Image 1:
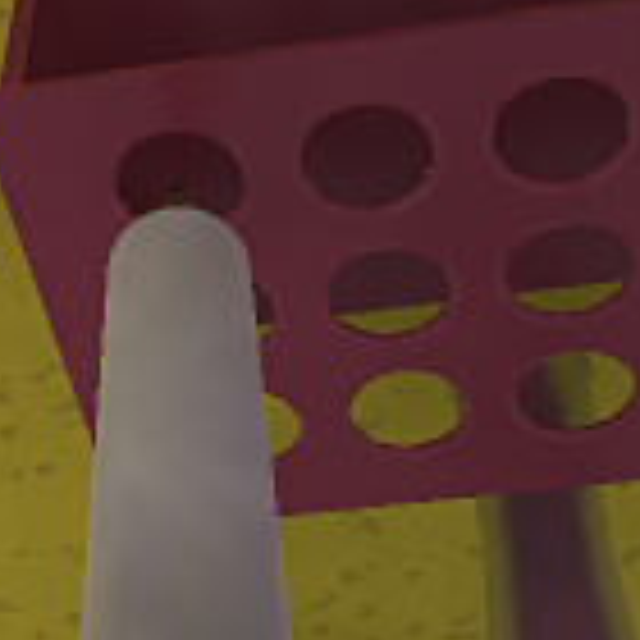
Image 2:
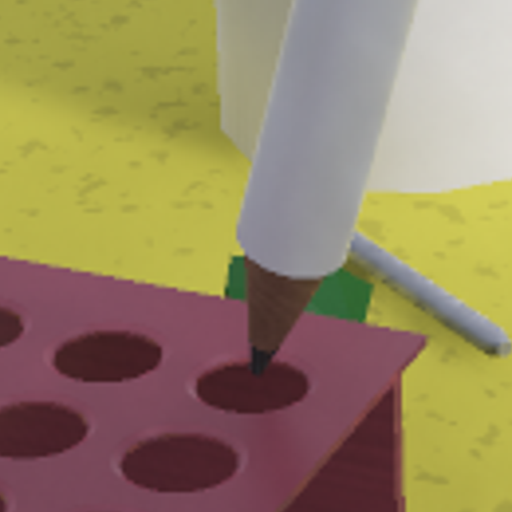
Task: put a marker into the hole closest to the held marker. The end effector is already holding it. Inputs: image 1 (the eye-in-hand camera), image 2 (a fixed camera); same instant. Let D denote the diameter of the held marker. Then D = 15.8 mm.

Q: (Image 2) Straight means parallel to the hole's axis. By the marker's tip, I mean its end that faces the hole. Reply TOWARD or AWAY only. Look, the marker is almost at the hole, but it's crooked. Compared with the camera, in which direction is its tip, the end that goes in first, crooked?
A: AWAY
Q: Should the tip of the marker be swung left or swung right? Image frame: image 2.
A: It should be swung right.
